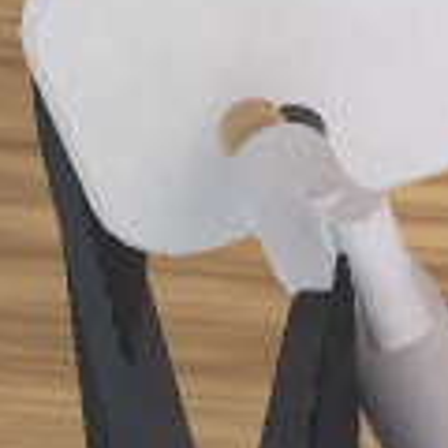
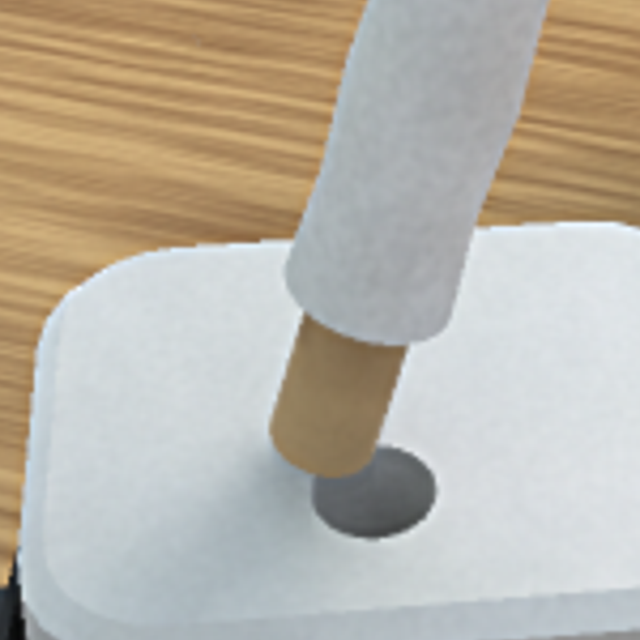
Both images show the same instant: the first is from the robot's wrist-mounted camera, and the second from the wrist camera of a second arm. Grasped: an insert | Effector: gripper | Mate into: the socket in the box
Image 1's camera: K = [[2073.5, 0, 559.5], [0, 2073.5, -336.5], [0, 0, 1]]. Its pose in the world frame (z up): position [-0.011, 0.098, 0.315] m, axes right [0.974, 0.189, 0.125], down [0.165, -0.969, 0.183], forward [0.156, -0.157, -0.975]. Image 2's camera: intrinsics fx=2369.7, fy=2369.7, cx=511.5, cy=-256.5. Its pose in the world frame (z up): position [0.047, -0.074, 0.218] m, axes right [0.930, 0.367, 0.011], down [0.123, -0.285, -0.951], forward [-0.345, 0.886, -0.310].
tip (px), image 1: (250, 129)
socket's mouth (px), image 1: (289, 137)
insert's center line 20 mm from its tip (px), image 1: (315, 225)
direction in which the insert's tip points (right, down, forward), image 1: [-0.39, -0.17, 0.90]
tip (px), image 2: (320, 441)
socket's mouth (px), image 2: (374, 491)
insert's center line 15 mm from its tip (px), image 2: (393, 212)
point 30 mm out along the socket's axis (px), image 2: (363, 22)
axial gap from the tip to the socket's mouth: 1.2 mm
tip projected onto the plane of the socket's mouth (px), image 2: (321, 457)
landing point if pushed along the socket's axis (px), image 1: (250, 121)
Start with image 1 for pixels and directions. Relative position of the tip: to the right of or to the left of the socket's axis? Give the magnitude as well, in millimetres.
3.4 mm left
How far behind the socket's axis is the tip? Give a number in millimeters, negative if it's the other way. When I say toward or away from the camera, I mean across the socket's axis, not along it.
-1.9
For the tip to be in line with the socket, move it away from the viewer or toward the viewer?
away
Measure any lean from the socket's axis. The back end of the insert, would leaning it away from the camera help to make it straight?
Yes
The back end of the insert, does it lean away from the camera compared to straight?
No
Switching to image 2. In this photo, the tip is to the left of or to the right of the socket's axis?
left
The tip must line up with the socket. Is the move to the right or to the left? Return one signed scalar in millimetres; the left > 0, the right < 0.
-2.8
